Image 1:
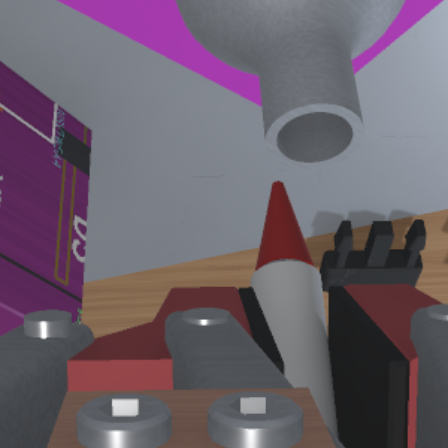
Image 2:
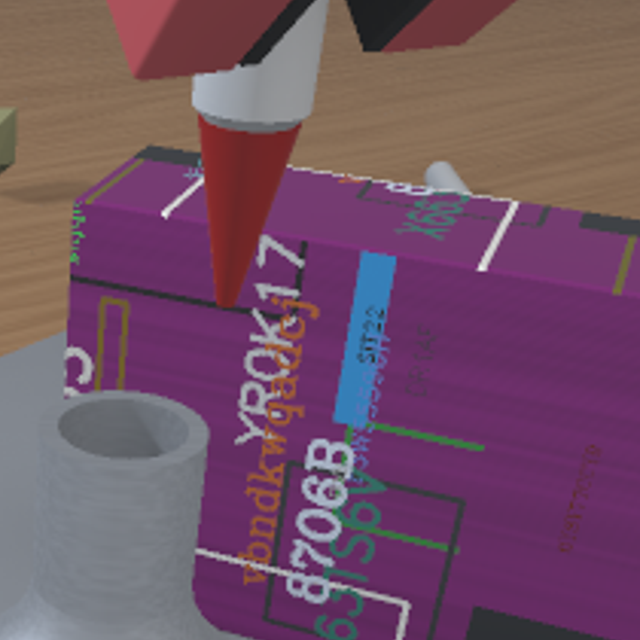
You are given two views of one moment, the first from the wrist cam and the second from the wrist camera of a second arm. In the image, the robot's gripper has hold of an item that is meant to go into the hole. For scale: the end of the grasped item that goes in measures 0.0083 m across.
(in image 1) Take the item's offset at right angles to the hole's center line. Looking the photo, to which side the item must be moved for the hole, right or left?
Right
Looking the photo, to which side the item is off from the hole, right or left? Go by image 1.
Left
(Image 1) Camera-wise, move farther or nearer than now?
Farther
